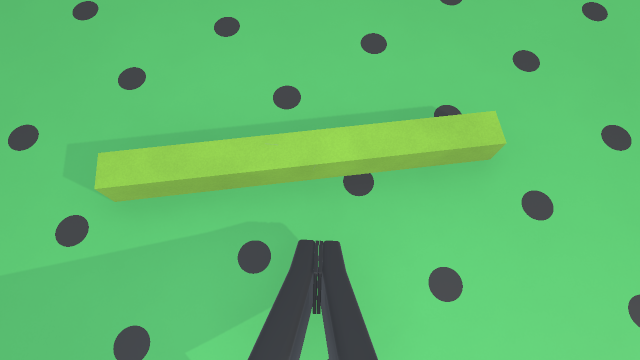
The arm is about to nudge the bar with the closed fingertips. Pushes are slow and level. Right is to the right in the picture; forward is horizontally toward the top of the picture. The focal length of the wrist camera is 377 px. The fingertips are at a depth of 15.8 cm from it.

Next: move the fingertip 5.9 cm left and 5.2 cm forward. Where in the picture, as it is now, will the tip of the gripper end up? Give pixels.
(192, 148)

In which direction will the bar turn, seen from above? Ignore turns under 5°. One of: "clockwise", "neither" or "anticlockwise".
clockwise
